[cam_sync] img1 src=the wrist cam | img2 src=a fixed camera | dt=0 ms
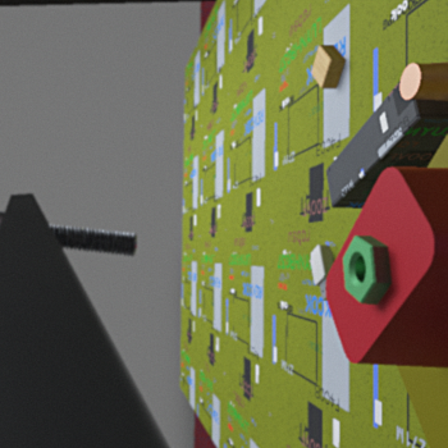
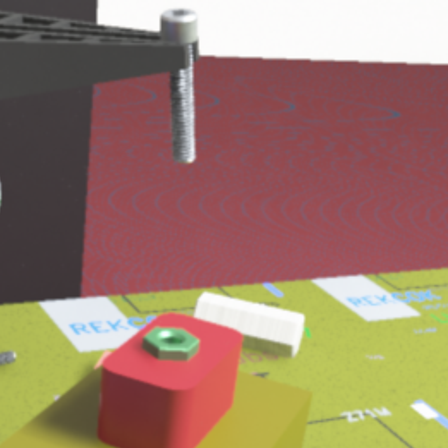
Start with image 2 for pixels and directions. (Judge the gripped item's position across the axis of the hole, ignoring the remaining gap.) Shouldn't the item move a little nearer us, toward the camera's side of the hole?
No
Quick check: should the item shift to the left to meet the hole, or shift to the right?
It should shift to the right.
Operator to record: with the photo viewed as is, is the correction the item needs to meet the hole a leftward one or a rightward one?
Rightward
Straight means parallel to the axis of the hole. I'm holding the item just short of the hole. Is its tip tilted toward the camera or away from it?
Away from the camera.
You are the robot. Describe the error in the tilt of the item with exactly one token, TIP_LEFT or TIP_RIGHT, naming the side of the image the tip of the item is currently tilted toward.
TIP_RIGHT
